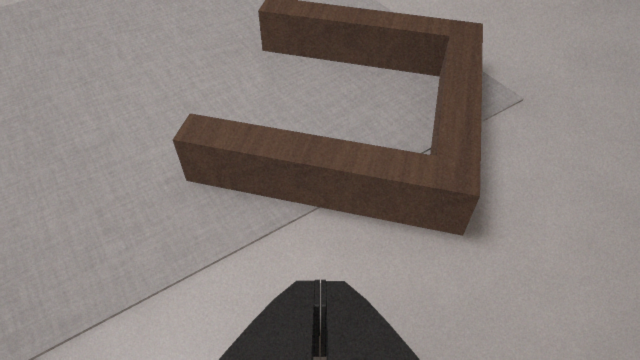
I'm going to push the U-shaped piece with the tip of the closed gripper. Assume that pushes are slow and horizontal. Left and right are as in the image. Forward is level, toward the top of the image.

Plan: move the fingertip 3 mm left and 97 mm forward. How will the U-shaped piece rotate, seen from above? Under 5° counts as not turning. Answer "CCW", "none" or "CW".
CW
